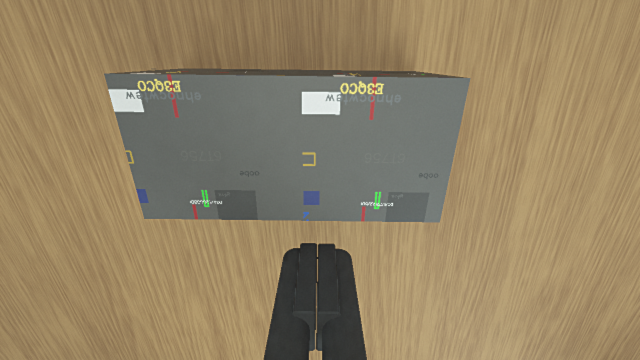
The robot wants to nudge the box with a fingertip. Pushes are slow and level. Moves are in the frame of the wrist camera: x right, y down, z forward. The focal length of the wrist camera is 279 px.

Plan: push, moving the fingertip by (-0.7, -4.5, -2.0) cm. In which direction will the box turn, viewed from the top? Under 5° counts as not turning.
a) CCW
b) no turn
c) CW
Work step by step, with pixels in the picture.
The push goes from (317, 259) to (299, 152).
In the picture, it goes mostly up.
The center of mass is at (296, 135).
The push's line passes through the center of mass.
Pushing up, through the center of mass, slides it with almost no turn.
Answer: b
